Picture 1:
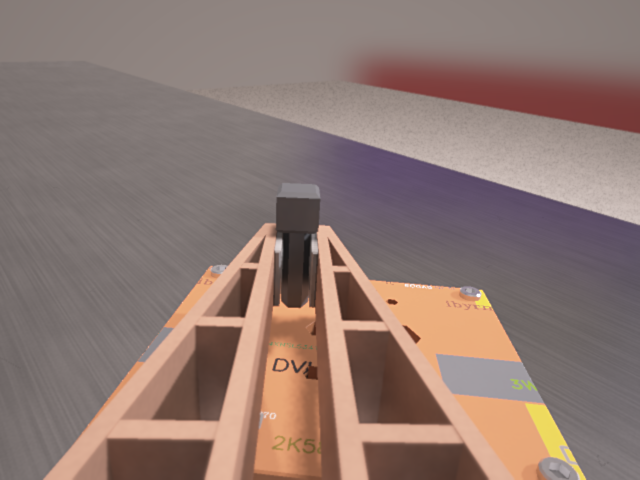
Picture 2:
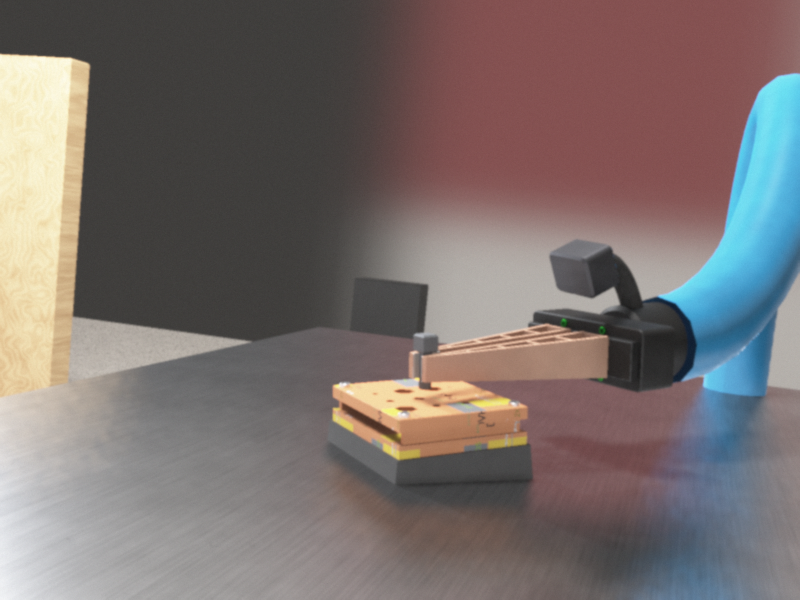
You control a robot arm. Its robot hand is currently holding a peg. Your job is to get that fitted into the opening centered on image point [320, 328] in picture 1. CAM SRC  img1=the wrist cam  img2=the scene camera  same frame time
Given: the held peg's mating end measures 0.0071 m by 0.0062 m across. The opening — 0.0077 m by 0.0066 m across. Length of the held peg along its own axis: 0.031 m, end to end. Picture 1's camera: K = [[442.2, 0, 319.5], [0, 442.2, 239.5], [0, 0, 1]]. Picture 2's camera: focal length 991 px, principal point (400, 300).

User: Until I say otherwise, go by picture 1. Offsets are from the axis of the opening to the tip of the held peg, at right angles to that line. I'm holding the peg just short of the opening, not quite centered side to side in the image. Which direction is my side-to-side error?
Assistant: Leftward.
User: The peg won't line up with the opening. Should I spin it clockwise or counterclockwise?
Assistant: Spin it 7° clockwise.
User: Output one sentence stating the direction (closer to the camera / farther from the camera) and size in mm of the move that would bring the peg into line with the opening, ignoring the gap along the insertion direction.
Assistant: Move it 1.1 mm closer to the camera.
